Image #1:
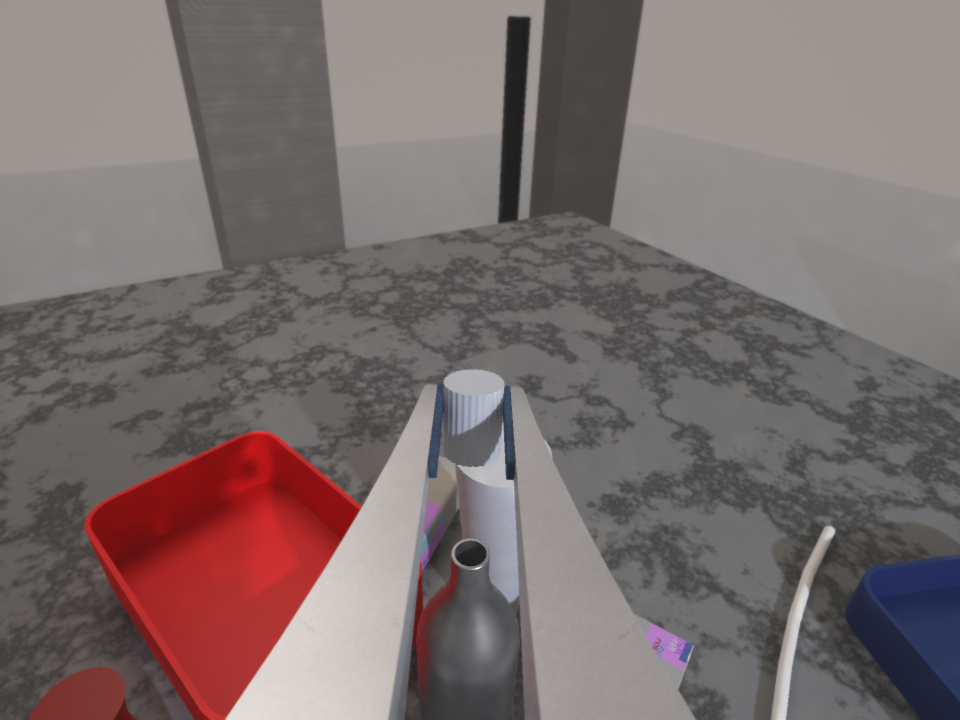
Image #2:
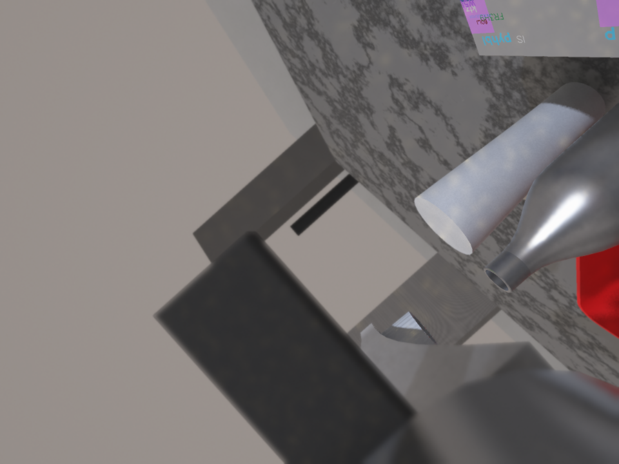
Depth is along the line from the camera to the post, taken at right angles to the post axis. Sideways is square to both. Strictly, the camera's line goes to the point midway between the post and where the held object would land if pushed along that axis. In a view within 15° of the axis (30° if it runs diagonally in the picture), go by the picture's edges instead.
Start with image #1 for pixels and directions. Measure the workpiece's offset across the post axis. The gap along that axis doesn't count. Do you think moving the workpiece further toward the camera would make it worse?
No

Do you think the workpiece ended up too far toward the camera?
No

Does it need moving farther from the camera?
No.

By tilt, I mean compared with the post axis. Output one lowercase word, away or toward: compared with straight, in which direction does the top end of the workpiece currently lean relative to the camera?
away

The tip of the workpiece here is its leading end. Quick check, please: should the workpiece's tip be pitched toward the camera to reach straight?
No

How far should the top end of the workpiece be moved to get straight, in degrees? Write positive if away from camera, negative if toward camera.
-8°
